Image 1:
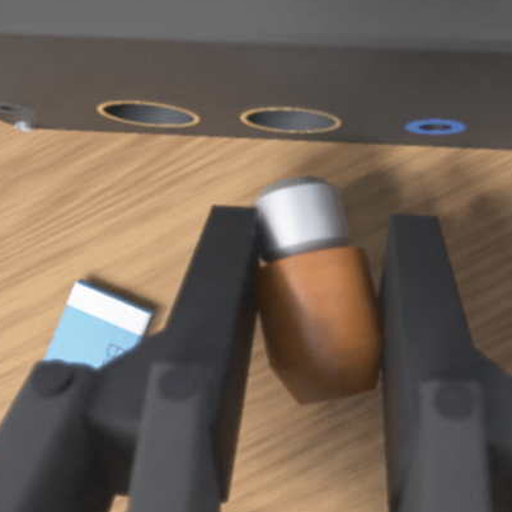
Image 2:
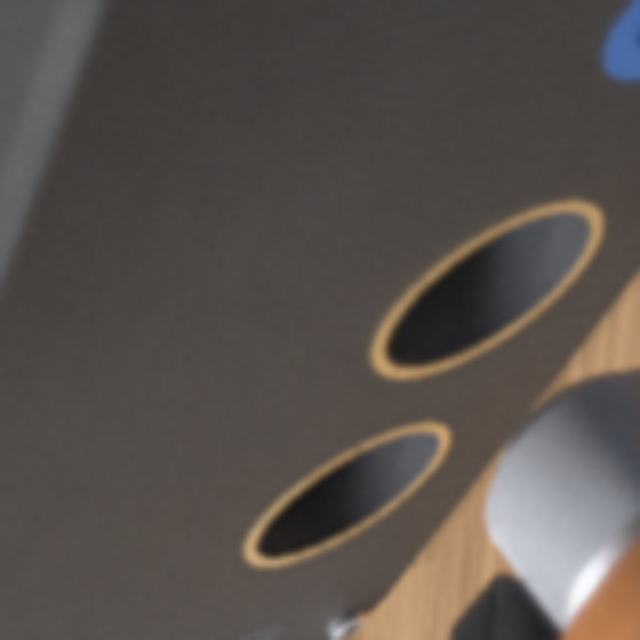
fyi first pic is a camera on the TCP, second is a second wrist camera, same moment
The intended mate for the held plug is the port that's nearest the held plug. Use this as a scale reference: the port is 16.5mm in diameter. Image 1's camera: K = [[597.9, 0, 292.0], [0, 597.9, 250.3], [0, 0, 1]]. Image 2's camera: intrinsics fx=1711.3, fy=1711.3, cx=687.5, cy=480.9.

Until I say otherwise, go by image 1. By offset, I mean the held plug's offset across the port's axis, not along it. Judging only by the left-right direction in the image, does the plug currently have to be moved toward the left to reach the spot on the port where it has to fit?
Yes

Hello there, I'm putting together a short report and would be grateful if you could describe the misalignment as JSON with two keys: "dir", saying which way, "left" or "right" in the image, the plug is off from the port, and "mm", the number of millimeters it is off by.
{"dir": "right", "mm": 0.9}

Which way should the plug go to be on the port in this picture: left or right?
left

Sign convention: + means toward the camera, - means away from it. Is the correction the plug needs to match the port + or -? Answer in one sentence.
The correction is -.

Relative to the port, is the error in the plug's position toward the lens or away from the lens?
Toward the lens

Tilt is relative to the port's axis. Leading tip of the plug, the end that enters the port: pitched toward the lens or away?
Away

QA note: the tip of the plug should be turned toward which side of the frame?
Right

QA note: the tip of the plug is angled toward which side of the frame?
Left

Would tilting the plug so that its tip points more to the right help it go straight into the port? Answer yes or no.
yes
